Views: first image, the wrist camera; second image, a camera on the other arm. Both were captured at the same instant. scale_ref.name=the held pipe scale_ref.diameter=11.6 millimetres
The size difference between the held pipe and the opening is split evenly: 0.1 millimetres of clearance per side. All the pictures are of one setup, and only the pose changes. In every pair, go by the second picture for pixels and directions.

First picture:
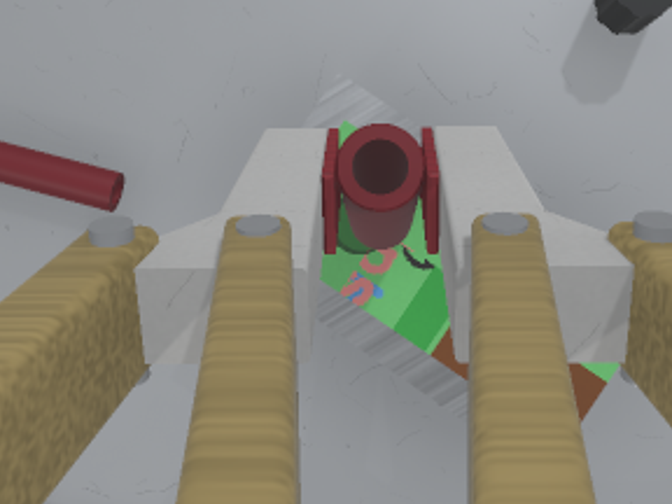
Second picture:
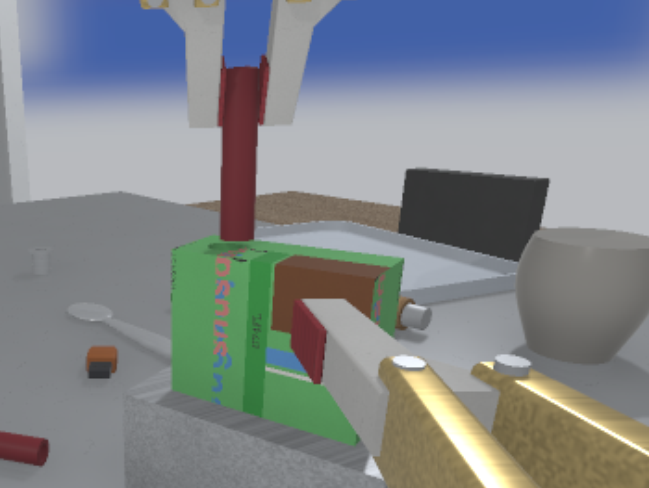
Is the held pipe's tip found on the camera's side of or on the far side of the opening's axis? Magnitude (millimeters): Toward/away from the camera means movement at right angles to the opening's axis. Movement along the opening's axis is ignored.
1.3 mm to the far side

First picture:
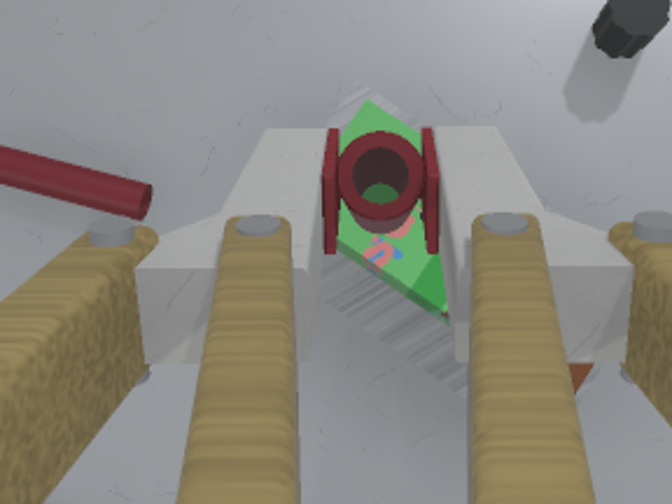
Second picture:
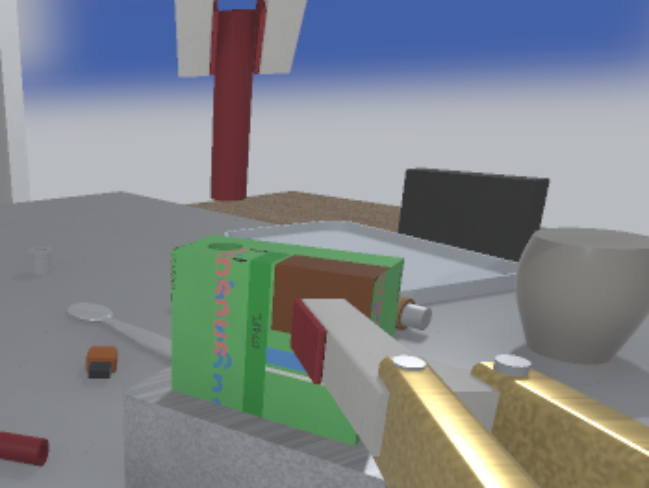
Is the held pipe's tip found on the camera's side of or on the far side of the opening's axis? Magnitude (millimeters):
4.5 mm to the camera's side

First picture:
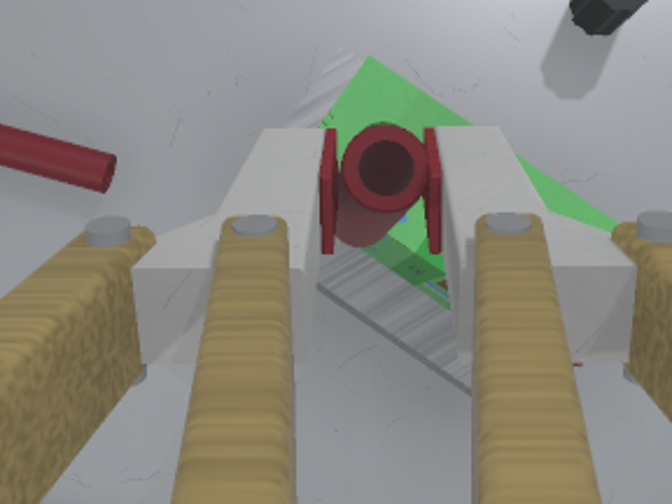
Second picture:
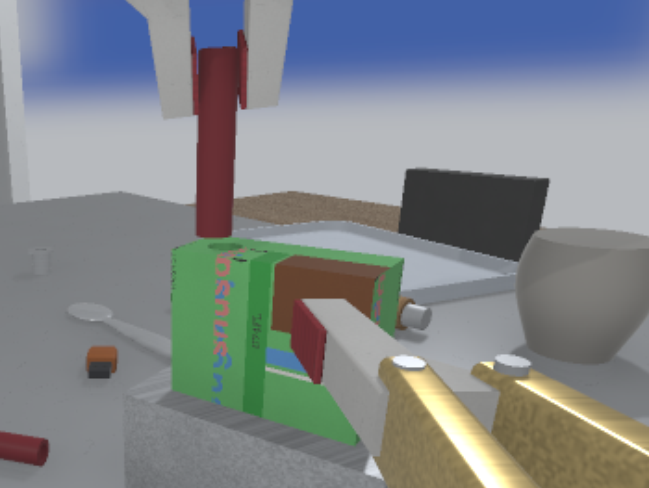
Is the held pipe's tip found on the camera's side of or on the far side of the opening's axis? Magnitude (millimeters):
13.9 mm to the camera's side

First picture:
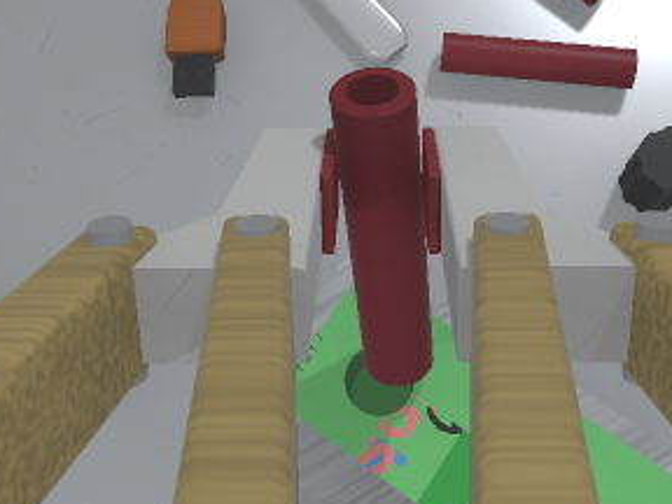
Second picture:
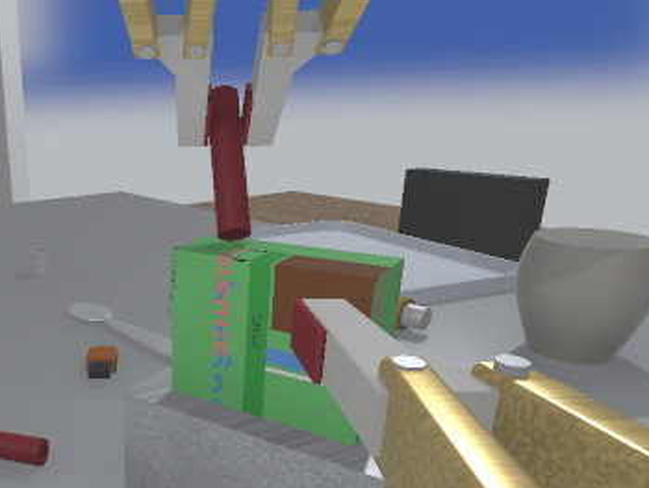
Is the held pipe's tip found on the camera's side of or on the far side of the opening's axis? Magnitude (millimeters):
3.6 mm to the far side

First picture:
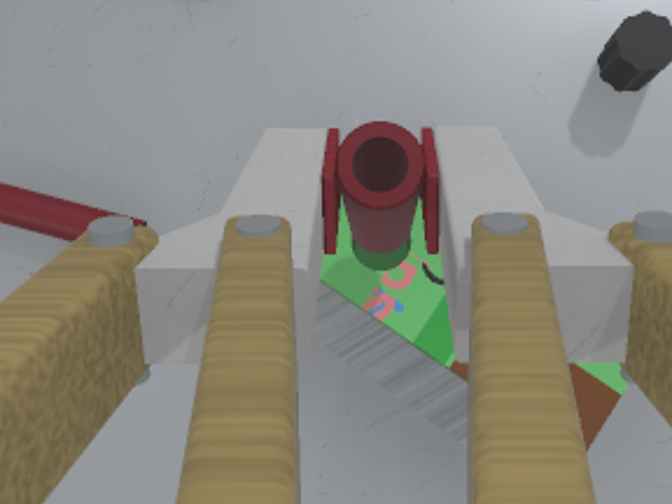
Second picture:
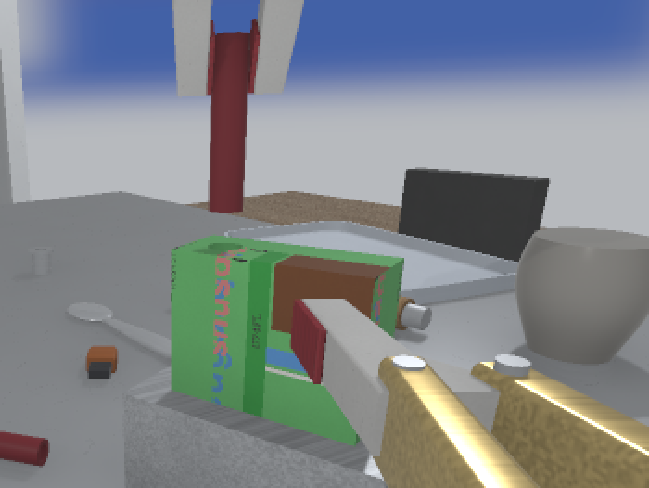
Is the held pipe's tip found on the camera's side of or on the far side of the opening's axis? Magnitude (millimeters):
2.2 mm to the far side
